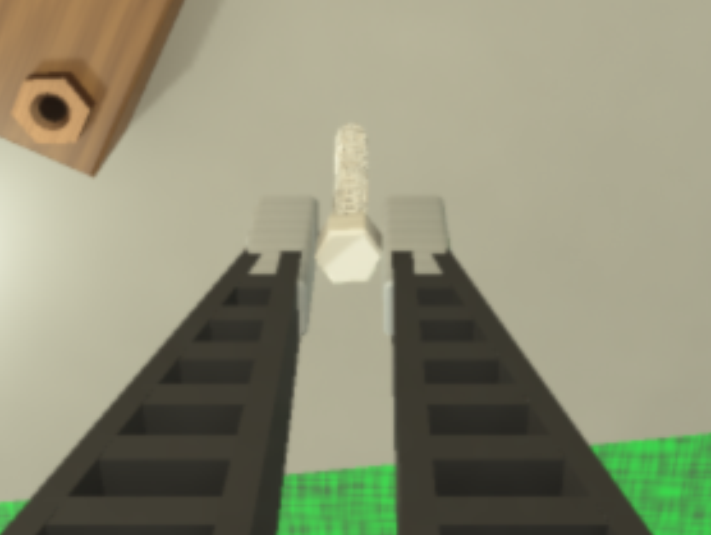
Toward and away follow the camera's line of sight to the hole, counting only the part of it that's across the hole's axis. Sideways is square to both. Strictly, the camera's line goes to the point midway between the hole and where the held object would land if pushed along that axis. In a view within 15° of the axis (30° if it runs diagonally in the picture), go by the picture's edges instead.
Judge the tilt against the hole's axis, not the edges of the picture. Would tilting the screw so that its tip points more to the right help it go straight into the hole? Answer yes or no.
yes

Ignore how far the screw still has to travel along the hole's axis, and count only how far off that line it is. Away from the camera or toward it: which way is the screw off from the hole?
toward

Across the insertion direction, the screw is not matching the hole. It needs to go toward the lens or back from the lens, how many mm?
Back from the lens, 35.3 mm.

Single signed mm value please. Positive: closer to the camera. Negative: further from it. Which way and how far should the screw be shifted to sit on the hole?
-35.3

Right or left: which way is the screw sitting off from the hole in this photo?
right

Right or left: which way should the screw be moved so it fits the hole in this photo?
left

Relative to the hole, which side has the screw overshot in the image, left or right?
Right
